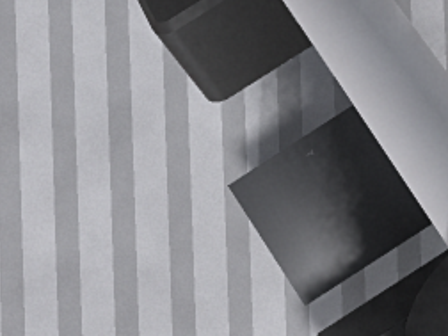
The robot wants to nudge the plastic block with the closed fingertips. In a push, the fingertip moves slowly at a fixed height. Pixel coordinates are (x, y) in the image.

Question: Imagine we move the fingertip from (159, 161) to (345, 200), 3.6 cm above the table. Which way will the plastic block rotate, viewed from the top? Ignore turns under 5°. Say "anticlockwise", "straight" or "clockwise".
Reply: anticlockwise
